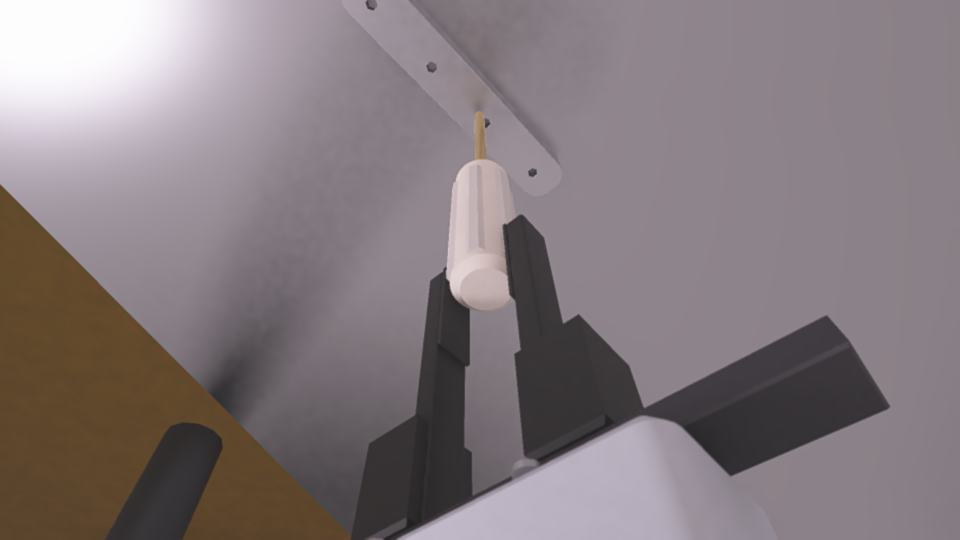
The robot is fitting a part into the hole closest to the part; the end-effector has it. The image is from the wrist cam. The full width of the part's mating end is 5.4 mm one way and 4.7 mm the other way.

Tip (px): (479, 115)
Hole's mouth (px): (485, 123)
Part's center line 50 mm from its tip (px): (480, 150)
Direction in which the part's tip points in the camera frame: [-0.01, -0.56, 0.83]
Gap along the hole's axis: 6.7 mm
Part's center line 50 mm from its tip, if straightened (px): (481, 150)
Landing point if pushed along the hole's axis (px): (479, 111)
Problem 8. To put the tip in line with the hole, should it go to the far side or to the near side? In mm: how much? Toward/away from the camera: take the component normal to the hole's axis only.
Far side, 7.1 mm
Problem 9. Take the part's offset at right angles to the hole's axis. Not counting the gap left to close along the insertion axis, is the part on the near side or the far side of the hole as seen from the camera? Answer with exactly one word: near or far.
near
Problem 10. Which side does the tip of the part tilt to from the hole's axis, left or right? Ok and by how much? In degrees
Right, 1°
